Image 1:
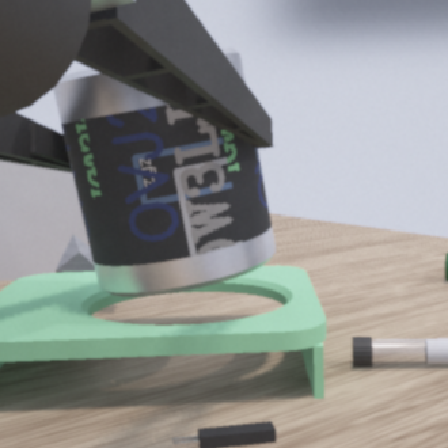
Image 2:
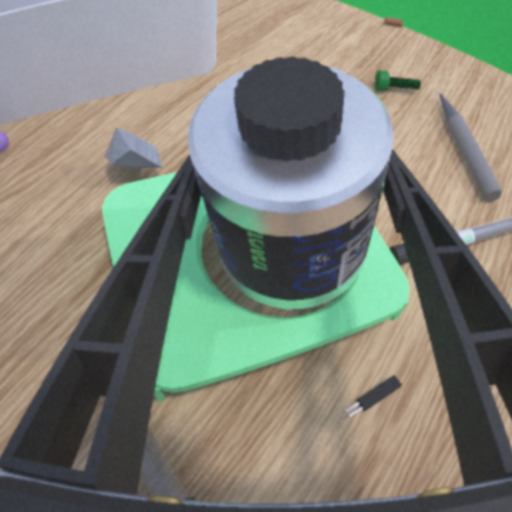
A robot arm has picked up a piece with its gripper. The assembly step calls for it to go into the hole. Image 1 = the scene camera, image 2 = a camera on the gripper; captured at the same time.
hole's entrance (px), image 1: (188, 297)
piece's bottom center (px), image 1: (189, 270)
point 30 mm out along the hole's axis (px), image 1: (185, 212)
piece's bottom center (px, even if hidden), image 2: (293, 242)
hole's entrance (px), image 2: (280, 243)
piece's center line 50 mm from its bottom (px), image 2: (291, 163)
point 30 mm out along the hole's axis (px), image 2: (288, 198)
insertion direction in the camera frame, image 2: [-0.11, 0.68, 0.72]
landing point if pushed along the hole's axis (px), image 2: (290, 256)
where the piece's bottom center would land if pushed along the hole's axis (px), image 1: (190, 302)
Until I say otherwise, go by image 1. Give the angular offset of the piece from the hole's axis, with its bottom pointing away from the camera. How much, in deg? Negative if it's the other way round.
1
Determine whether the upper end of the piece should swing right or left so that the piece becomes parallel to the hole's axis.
right
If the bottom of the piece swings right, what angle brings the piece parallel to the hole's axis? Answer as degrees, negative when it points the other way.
-9
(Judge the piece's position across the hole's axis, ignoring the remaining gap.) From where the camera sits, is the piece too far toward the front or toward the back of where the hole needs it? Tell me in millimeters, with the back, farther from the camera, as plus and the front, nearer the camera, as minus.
-8.1 mm
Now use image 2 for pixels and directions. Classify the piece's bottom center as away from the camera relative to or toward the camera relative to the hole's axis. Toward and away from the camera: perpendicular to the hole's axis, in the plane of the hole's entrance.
toward
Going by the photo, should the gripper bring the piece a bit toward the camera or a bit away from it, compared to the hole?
A bit away from the camera, 6.2 mm.
